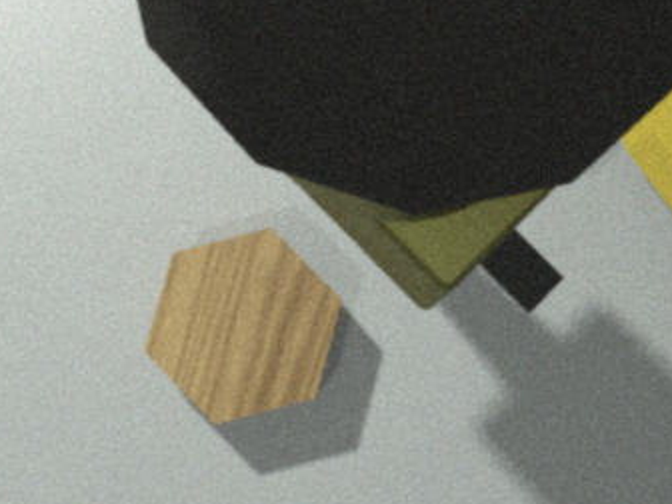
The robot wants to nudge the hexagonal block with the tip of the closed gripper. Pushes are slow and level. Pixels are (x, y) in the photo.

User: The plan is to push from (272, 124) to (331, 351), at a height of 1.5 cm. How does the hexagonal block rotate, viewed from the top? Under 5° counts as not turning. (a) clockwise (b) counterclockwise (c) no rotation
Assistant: a
